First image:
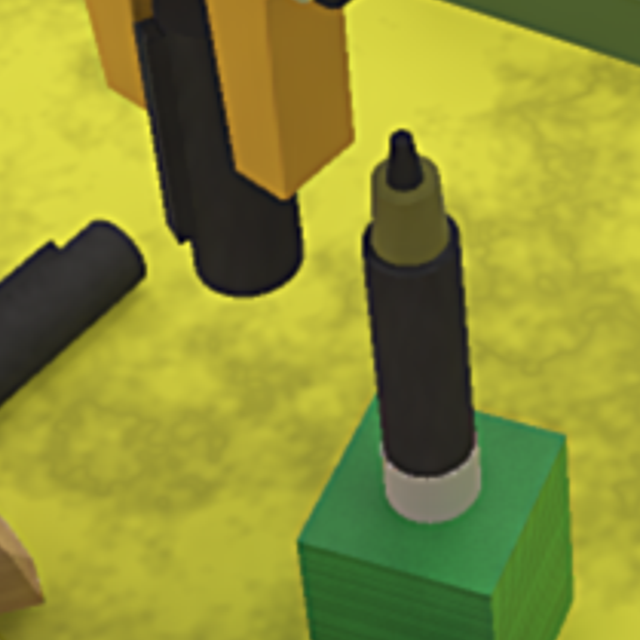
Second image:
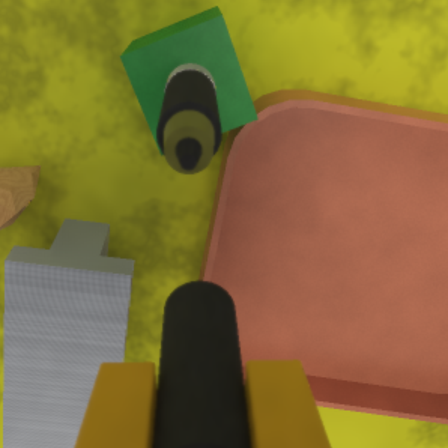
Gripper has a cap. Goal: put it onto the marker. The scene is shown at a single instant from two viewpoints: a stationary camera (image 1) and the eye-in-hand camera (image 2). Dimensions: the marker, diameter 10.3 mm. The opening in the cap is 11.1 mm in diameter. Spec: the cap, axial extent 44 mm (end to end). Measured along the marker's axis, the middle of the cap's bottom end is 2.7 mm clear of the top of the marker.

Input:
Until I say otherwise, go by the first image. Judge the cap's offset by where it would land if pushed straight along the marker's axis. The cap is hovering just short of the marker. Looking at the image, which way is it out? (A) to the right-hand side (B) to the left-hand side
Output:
B
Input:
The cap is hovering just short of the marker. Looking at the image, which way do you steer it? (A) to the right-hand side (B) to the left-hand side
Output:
A
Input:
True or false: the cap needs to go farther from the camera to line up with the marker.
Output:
True
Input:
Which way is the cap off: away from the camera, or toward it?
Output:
toward
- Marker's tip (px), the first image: (401, 137)
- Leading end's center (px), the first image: (249, 258)
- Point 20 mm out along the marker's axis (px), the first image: (391, 26)
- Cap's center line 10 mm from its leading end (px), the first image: (241, 202)
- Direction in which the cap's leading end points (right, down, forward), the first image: [-0.01, 0.77, 0.63]
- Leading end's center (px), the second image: (199, 311)
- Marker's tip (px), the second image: (188, 162)
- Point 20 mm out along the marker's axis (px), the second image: (187, 200)
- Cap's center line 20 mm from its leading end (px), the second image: (200, 373)
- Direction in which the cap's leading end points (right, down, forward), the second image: [0.00, -0.42, 0.91]
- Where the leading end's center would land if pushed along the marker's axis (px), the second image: (199, 304)
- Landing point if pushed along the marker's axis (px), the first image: (251, 272)
